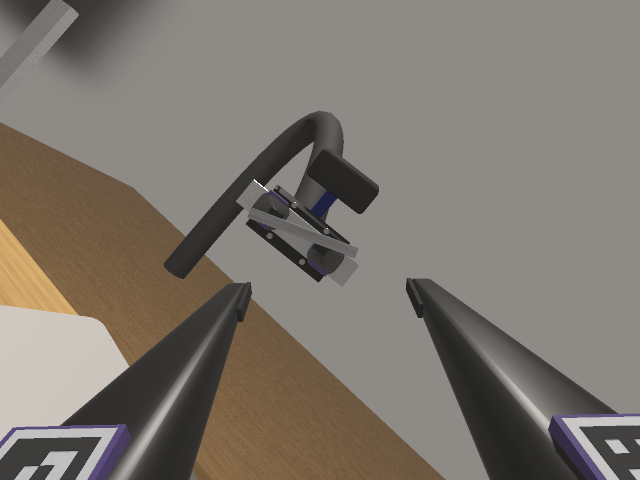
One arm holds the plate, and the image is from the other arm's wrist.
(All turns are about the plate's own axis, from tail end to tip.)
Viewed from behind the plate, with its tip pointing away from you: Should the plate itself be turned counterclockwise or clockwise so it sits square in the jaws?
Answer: Counterclockwise
